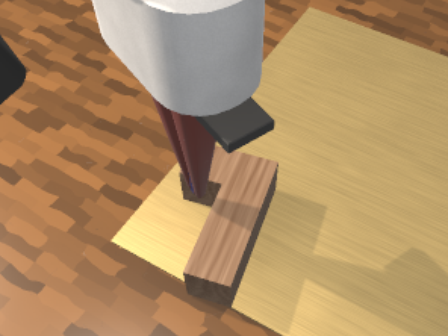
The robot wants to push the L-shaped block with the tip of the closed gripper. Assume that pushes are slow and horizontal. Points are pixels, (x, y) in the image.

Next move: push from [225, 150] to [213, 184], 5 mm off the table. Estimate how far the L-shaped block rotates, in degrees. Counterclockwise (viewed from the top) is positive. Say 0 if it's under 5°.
8
